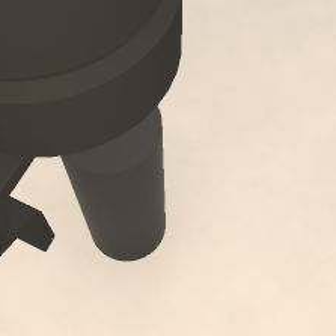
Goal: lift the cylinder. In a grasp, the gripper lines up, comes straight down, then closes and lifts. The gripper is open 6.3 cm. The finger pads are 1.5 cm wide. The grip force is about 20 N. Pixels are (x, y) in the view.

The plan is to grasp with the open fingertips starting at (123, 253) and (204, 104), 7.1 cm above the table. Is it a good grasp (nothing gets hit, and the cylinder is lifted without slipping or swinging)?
No.
